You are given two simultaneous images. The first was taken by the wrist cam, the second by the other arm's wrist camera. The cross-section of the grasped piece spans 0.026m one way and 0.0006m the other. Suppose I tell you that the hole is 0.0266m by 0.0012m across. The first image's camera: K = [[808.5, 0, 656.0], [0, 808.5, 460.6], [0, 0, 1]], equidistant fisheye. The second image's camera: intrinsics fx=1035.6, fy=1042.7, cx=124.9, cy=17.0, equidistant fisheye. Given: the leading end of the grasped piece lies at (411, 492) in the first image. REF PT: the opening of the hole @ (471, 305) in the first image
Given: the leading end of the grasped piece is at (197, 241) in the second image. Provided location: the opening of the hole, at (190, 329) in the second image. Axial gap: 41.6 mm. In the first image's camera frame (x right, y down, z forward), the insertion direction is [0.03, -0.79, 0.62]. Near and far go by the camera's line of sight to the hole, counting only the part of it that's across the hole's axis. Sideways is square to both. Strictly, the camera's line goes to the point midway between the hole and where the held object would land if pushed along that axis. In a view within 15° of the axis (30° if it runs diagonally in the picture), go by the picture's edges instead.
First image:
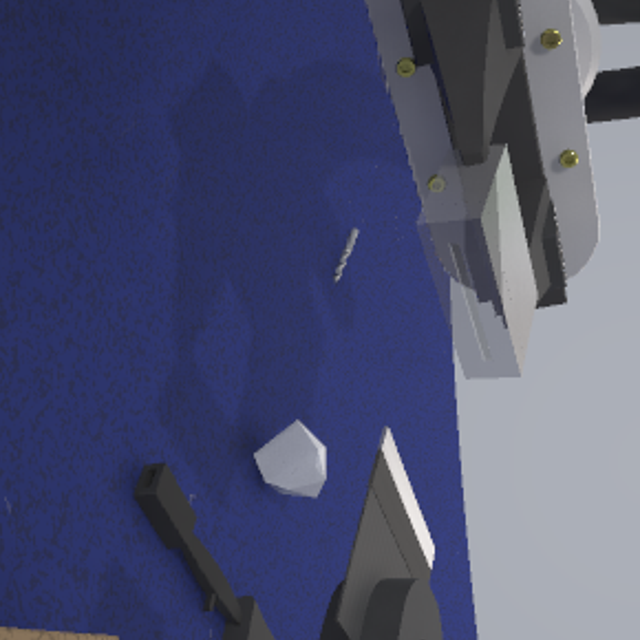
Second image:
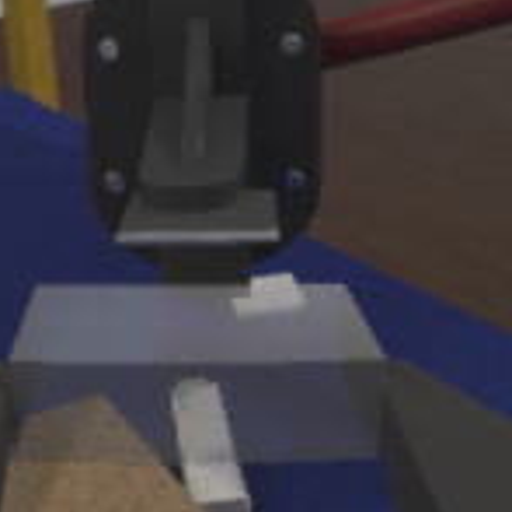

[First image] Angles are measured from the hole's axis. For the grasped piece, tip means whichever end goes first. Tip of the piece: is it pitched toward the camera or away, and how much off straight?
Away, 5°
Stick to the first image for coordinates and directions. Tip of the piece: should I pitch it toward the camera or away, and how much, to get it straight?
Toward, 5°
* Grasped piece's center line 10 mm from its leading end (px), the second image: (199, 222)
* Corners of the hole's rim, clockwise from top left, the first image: (450, 245), (457, 244), (491, 359), (484, 360)
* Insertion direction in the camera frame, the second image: [-0.03, 0.06, -1.00]
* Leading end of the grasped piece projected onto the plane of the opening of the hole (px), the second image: (210, 334)
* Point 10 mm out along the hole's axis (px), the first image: (460, 345)
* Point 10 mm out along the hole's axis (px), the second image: (187, 302)
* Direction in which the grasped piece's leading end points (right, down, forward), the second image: [-0.11, 0.11, -0.99]
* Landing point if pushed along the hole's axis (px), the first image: (465, 295)
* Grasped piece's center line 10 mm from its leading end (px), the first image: (398, 550)
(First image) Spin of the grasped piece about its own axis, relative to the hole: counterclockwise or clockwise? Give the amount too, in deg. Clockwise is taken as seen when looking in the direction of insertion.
2° clockwise
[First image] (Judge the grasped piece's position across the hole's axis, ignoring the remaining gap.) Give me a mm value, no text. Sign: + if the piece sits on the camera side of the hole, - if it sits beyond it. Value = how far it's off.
1.9
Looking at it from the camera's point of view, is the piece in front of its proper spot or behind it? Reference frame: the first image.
front
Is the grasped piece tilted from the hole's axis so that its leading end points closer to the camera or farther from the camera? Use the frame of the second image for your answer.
Farther
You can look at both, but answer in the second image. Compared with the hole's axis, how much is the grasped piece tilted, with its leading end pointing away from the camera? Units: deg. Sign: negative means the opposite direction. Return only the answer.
3
